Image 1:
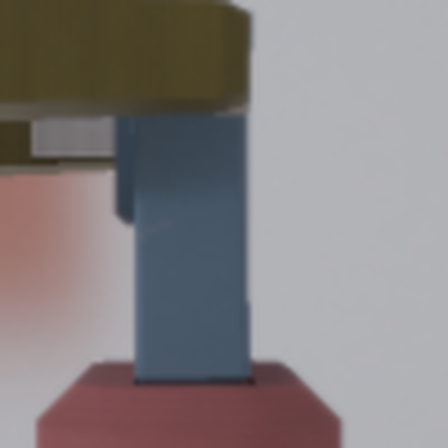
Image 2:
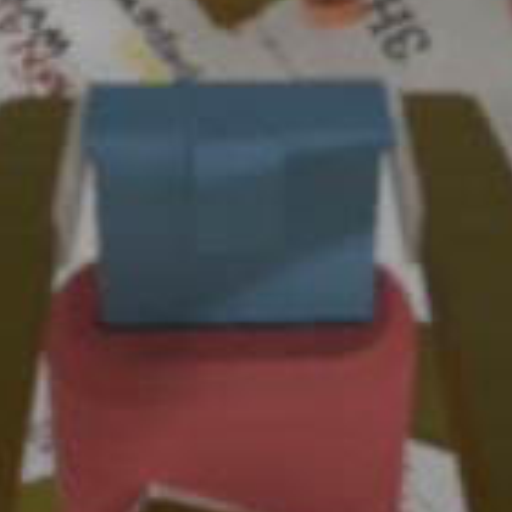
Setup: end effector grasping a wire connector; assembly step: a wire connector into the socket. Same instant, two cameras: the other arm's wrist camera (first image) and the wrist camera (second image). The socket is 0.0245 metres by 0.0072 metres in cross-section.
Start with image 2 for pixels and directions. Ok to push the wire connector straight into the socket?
Yes. It's lined up and straight, so push it straight in.
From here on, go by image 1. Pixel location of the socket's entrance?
(193, 371)
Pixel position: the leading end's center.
(191, 369)
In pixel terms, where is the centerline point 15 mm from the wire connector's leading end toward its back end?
(190, 141)
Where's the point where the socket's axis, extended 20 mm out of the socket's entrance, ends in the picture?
(191, 68)
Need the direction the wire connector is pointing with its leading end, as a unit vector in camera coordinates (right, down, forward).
[0.01, 1.00, -0.04]
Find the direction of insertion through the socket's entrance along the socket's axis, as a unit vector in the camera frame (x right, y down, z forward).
[0.01, 1.00, -0.04]
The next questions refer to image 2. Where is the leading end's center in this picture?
(236, 296)
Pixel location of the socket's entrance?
(233, 296)
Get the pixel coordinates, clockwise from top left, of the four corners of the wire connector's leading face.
(106, 271), (362, 266), (372, 321), (100, 328)
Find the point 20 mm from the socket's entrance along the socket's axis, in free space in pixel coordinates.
(234, 119)
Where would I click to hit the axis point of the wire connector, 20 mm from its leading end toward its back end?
(237, 118)
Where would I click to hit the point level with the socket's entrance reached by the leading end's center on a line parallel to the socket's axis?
(236, 297)
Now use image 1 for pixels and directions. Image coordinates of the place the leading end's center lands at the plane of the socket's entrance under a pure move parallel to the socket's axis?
(191, 371)
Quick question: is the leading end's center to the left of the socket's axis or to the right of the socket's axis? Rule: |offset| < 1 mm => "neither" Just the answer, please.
neither
